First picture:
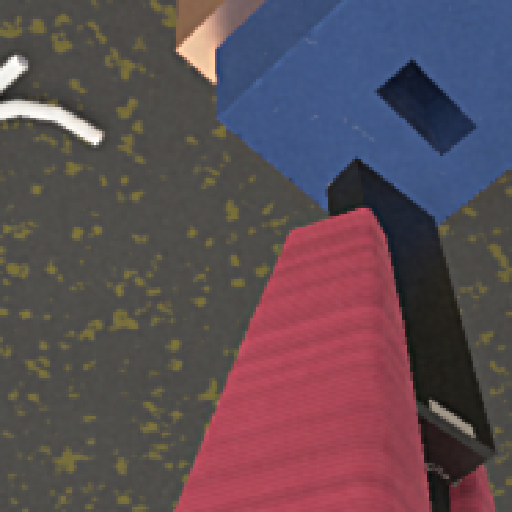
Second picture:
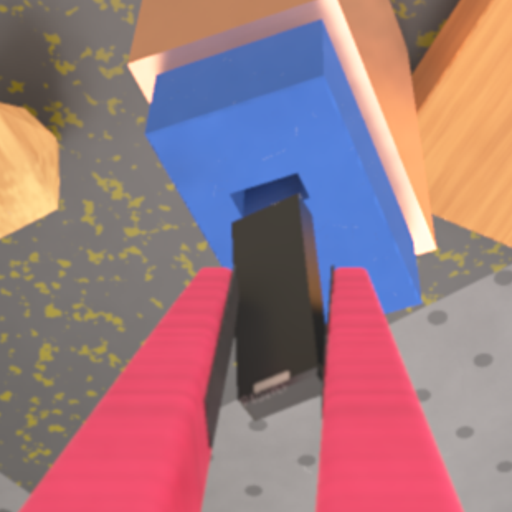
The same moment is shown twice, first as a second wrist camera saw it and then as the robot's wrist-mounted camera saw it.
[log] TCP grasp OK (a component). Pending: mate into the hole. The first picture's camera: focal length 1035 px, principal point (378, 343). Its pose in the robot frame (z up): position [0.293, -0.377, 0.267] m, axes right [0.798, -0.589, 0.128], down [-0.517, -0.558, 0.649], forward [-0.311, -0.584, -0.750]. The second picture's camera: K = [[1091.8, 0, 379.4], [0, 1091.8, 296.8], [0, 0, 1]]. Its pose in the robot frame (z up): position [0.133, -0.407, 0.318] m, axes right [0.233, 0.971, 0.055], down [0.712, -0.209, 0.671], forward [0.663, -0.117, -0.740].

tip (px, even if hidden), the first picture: (380, 200)
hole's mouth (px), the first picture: (427, 109)
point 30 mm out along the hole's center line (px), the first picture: (465, 219)
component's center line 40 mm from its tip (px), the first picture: (415, 384)
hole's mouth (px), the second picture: (269, 196)
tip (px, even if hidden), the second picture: (271, 216)
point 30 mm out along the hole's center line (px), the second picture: (266, 287)
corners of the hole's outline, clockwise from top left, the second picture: (229, 194), (297, 172), (310, 198), (242, 218)
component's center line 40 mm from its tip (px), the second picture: (282, 358)
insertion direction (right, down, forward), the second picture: [-0.06, -0.67, 0.74]
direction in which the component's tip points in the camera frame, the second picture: [-0.12, -0.66, 0.74]
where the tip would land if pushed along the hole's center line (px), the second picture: (273, 157)
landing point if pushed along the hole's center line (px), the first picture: (363, 128)
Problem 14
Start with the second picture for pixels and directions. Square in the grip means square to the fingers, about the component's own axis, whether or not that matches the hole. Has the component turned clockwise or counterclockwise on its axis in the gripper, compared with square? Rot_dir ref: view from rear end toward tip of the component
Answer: counterclockwise
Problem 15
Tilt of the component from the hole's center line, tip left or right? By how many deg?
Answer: left, 4 degrees
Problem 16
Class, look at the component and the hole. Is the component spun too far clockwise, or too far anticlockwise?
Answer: anticlockwise
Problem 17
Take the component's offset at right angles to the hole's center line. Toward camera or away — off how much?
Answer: 10 mm toward the camera.
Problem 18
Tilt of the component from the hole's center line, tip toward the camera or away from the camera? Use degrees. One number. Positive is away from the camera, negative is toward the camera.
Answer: 1
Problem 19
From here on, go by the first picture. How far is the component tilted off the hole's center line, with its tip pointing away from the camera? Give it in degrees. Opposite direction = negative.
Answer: 4
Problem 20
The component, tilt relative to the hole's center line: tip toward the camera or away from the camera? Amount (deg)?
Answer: away, 4 degrees
